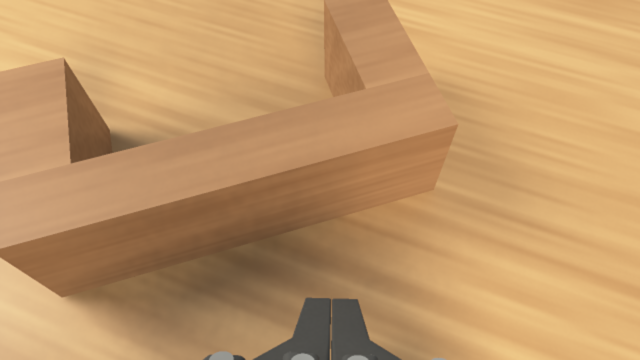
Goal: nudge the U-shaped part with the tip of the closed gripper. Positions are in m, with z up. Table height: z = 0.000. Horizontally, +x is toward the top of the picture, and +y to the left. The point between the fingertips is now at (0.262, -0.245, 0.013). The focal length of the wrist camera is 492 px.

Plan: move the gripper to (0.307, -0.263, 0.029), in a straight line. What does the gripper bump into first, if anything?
The U-shaped part

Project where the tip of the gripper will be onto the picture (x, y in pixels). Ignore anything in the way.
(397, 144)

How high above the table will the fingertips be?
0.029 m
